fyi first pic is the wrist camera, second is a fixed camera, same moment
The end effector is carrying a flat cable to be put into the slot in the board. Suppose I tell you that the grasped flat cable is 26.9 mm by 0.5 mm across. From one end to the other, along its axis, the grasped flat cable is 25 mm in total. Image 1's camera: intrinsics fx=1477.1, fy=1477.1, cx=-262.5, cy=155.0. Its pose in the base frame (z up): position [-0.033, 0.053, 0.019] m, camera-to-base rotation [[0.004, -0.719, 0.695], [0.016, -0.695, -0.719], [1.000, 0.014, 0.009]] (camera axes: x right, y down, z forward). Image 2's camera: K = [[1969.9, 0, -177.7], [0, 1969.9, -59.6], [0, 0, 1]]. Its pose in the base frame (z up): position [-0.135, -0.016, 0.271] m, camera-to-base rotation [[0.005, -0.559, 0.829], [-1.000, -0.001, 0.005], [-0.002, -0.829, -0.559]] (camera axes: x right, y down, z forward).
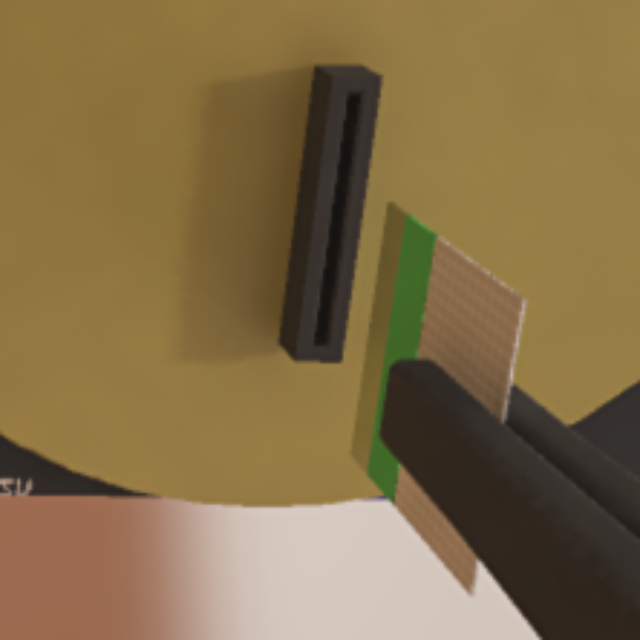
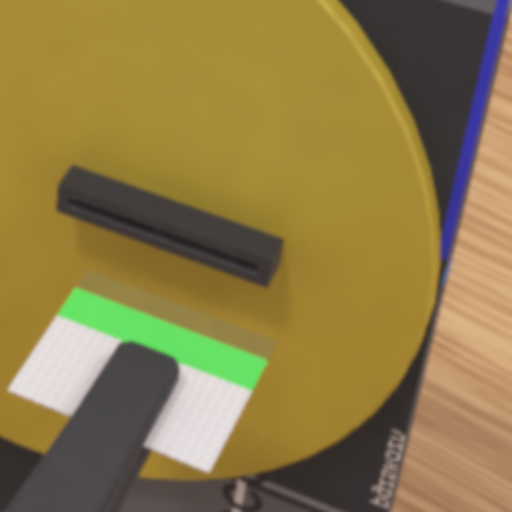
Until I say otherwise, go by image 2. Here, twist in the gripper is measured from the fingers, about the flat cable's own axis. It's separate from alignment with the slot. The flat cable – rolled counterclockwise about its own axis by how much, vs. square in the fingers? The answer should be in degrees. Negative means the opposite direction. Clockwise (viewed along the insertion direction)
0
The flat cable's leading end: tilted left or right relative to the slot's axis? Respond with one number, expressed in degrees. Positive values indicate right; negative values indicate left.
0
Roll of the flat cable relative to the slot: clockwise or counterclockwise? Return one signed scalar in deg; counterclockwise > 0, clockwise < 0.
0
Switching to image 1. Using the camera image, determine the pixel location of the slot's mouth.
(337, 223)
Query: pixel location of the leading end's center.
(370, 331)
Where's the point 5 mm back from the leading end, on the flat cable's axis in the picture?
(392, 352)
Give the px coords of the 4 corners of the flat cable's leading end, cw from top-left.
(386, 208), (391, 208), (355, 449), (351, 449)
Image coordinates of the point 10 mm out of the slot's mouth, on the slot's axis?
(377, 256)
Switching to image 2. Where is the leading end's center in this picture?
(180, 305)
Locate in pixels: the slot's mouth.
(160, 235)
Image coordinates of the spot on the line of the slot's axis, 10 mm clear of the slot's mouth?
(133, 279)
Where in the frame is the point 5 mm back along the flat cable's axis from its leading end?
(166, 329)
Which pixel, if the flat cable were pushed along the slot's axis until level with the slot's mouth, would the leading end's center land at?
(210, 254)
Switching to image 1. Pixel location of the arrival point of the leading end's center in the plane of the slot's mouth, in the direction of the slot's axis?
(326, 288)
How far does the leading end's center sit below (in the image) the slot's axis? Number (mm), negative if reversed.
+7.3
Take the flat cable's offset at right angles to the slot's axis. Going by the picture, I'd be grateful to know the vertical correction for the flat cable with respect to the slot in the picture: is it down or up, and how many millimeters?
Up, 7.3 mm
